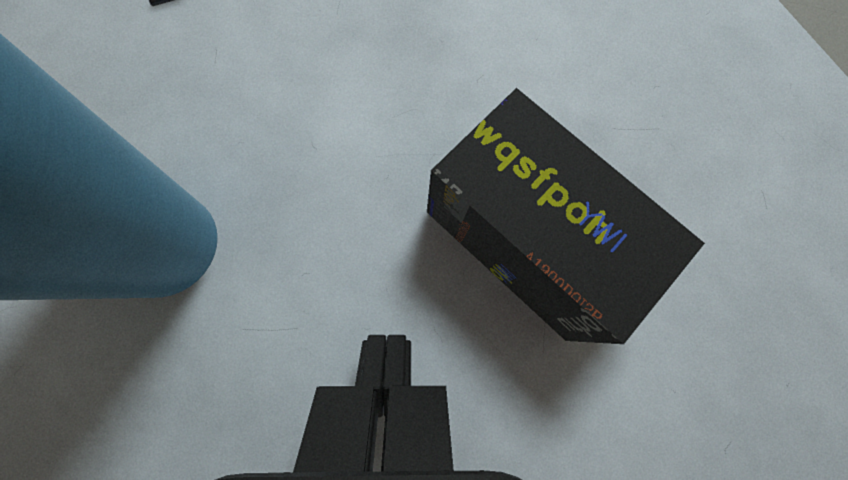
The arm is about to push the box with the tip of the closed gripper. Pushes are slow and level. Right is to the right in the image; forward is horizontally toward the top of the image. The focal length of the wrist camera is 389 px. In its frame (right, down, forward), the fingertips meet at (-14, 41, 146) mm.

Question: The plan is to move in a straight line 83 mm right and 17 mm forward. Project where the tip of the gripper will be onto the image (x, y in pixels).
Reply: (601, 304)

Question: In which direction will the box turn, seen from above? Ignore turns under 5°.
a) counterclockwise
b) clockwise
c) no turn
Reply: a
